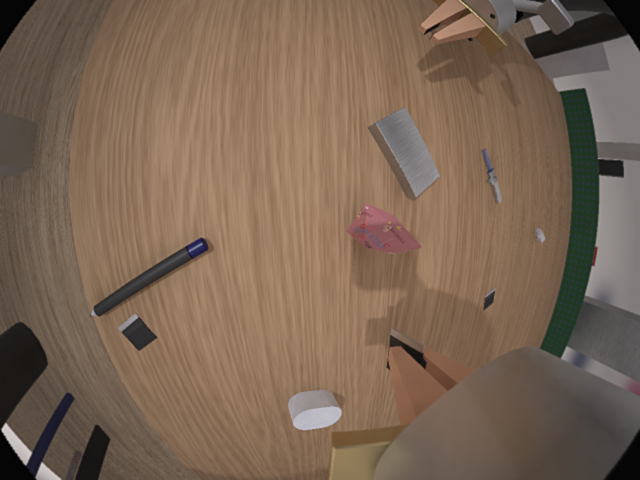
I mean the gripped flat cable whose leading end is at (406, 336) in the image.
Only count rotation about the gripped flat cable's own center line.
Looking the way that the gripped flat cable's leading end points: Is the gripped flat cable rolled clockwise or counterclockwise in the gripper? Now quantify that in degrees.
Clockwise, 17.0 deg
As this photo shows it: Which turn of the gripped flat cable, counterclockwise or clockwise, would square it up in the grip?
Clockwise
